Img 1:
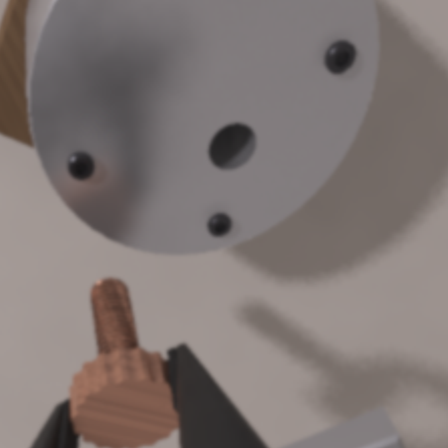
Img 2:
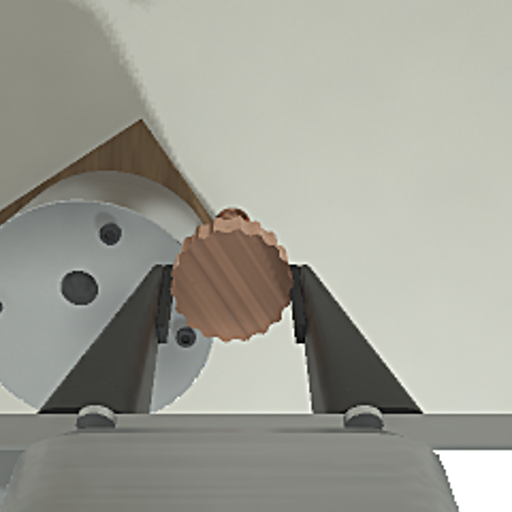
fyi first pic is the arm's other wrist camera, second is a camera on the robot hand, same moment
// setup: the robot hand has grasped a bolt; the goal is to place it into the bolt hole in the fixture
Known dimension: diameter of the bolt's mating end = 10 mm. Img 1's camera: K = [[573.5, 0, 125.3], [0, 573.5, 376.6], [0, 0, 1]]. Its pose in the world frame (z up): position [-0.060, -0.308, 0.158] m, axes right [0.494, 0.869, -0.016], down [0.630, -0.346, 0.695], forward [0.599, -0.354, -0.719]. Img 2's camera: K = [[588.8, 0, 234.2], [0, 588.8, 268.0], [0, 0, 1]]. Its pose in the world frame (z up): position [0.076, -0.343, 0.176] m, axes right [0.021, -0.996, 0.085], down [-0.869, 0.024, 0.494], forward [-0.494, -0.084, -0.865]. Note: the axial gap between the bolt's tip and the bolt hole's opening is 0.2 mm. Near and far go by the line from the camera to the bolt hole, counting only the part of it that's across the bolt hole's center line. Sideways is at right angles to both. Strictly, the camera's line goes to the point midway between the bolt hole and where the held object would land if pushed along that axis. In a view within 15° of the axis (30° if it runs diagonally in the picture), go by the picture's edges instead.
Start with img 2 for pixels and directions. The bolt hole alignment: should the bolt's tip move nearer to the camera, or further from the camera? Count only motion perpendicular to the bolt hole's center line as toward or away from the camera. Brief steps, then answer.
Img 2: tip at [232, 225], bolt hole at [79, 288]
Img 1: tip at [109, 292], bolt hole at [232, 147]
Let g be the gap along the axis, d the offset away from img 2's camera, and s the offset to the right in img 2
s ≈ 32.0 mm
In img 2 it looks -33.0 mm out along the axis: 0.46 g + 0.87 d - 0.19 s = -33.0
In img 1 it looks 13.7 mm out along the axis: 0.52 g - 0.78 d - 0.34 s = 13.7
Solving: g = 0.5 mm, d = -31.2 mm
So: further
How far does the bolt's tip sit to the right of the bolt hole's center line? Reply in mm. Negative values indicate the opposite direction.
32.0
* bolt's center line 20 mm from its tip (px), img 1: [118, 348]
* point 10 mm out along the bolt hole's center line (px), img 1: [245, 171]
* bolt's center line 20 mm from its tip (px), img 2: [232, 252]
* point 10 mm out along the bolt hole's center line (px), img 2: [69, 304]
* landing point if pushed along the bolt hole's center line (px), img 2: [232, 225]
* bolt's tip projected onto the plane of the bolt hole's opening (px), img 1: [109, 291]
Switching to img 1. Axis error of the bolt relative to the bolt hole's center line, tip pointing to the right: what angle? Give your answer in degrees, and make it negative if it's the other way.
0
